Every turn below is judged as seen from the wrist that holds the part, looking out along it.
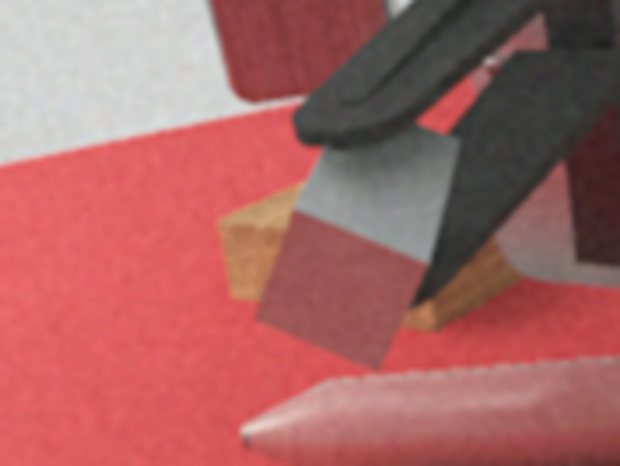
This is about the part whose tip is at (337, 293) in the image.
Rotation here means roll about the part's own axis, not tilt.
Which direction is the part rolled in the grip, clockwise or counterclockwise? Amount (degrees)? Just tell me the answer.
29.7° counterclockwise
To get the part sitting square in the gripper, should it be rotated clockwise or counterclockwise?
clockwise
